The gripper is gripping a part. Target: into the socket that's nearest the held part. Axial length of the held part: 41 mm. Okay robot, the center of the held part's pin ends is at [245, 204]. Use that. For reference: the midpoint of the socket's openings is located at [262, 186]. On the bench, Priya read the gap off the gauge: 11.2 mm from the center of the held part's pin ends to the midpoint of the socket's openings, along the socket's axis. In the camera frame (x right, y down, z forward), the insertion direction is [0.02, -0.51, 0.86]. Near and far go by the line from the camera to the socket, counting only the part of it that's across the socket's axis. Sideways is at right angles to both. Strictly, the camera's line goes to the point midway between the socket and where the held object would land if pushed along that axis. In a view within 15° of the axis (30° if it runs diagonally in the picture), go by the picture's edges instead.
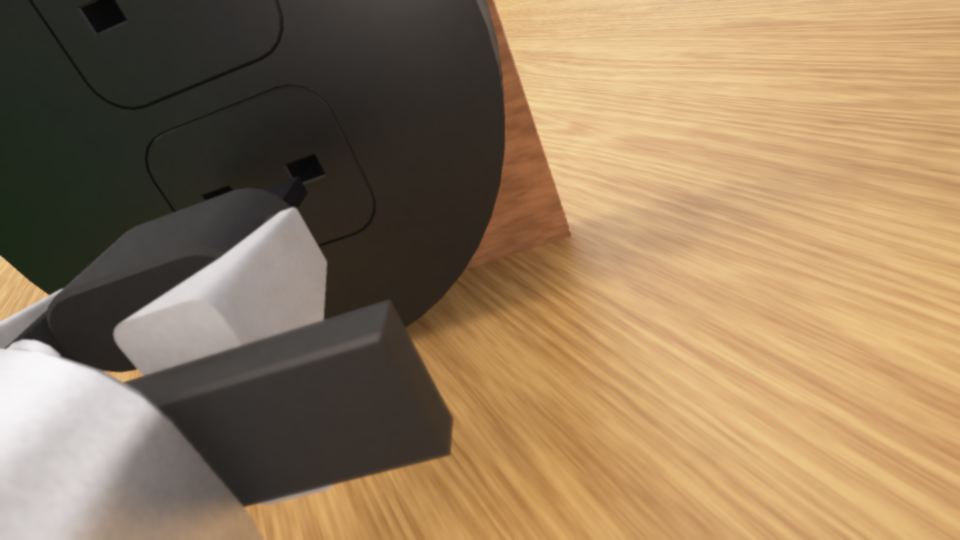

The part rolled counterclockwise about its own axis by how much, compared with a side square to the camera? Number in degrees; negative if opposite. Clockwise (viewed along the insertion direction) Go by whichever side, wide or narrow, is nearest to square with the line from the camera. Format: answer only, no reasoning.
-26.4
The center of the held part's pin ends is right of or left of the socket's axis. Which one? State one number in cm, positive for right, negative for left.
-0.03
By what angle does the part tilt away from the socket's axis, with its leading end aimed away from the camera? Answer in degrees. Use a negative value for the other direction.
0.0
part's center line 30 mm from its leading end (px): [184, 278]
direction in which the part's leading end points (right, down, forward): [0.02, -0.51, 0.86]
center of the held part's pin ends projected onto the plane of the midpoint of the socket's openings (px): [262, 183]
